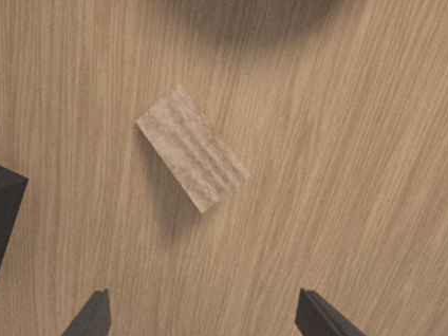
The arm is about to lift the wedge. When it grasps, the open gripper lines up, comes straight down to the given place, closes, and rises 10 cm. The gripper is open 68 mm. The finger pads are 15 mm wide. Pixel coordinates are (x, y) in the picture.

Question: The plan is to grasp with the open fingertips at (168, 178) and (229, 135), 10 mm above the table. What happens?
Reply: It's held firmly, and lifts cleanly.
